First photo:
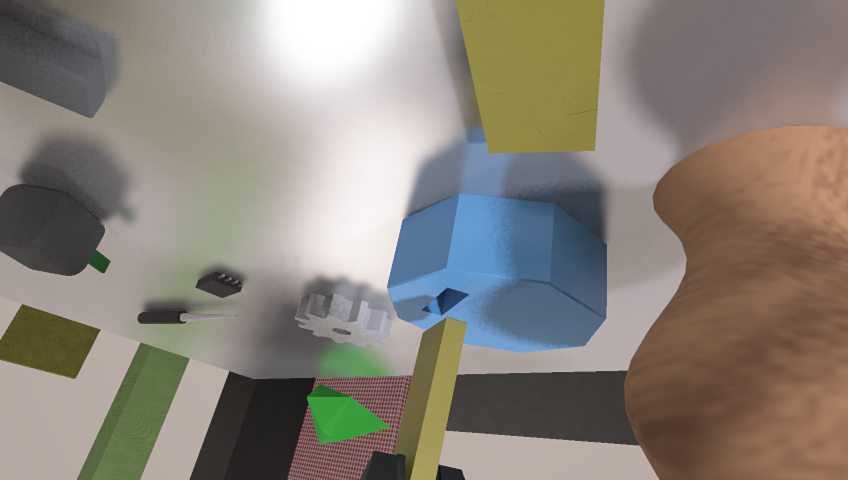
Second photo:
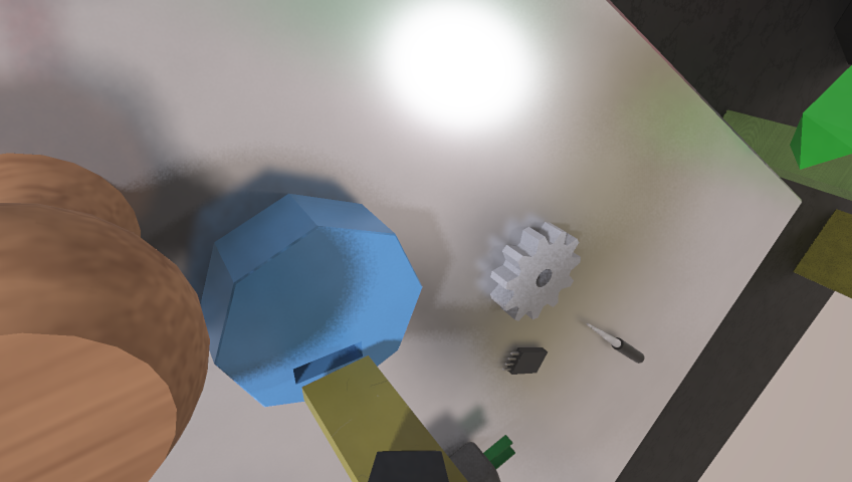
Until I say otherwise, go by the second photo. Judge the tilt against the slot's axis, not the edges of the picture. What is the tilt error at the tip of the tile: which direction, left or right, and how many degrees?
Left, 2°

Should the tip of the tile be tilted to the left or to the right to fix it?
The tip should be tilted to the right.

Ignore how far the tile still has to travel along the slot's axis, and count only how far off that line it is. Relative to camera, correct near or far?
Far

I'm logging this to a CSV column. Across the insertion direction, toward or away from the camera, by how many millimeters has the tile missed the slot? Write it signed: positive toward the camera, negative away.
1

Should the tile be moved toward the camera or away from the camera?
away from the camera

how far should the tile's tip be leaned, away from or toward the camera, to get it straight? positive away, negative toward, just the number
+3°
